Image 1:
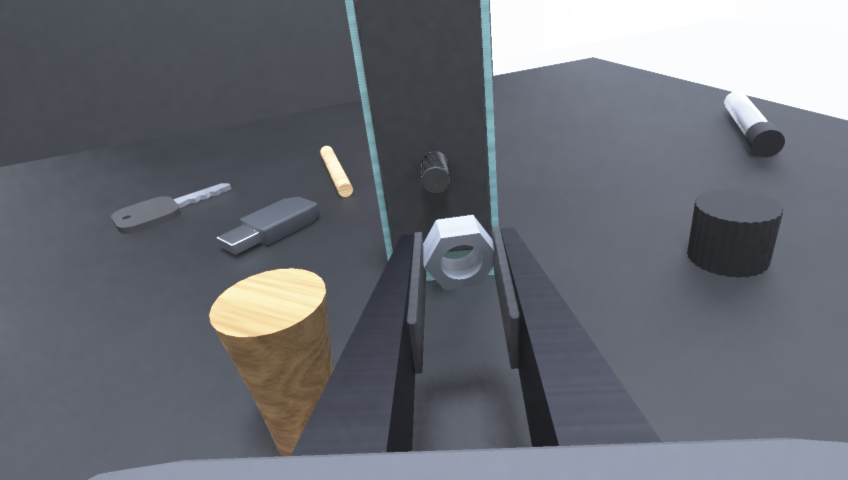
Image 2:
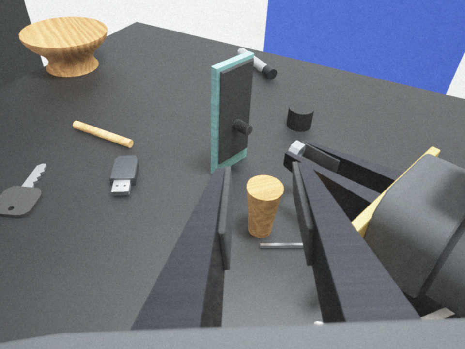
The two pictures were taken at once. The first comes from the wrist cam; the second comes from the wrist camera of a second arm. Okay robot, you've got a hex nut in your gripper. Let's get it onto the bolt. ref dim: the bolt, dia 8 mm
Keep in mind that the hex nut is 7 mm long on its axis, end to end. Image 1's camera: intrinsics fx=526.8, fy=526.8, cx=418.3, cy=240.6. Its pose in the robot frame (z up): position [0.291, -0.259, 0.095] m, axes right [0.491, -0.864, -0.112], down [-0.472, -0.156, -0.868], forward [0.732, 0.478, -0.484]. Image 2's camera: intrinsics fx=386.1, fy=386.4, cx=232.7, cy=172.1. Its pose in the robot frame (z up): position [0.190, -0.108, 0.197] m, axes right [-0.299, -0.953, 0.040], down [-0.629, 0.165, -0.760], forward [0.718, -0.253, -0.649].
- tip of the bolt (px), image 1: [435, 180]
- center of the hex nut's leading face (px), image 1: [455, 242]
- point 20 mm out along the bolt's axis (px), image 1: [437, 214]
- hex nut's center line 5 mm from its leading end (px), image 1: [460, 257]
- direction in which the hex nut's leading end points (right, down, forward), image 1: [-0.11, -0.56, 0.82]
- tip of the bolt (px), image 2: [249, 131]
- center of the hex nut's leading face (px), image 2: [291, 149]
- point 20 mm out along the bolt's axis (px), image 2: [270, 143]
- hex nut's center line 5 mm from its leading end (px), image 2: [297, 153]
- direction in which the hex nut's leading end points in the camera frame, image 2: [-0.79, -0.49, 0.37]
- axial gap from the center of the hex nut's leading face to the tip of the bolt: 0.0349 m
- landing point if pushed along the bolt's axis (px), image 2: [252, 128]
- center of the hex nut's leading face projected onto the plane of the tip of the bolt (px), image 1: [448, 177]
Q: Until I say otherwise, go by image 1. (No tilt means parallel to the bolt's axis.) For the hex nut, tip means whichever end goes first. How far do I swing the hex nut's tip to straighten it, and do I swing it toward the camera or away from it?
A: 6°, away from the camera
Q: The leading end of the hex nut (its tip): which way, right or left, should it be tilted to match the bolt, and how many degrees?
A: Right, 6°
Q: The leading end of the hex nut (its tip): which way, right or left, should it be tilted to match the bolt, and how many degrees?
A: Right, 6°
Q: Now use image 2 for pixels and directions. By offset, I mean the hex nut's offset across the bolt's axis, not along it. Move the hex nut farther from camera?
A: No
